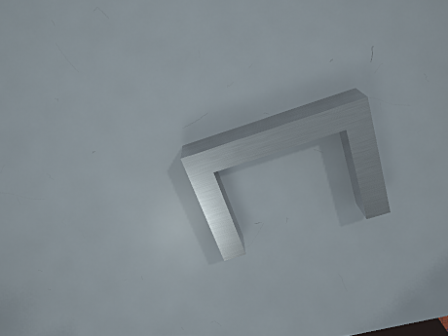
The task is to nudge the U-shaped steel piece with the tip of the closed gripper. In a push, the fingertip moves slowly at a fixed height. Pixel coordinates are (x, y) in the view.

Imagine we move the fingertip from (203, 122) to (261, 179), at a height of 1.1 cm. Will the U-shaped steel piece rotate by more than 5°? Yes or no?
Yes
